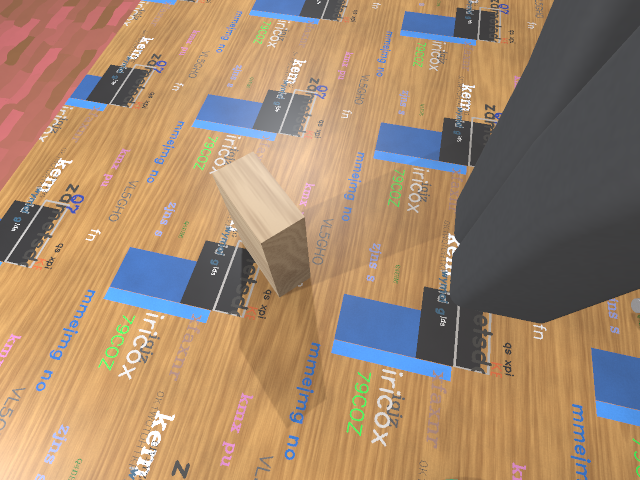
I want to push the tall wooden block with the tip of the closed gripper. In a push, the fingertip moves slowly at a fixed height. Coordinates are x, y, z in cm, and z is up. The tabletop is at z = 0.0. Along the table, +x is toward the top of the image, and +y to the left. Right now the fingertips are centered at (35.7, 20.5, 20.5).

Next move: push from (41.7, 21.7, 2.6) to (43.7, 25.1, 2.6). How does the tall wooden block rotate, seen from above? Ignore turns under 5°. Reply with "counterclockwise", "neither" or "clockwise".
neither
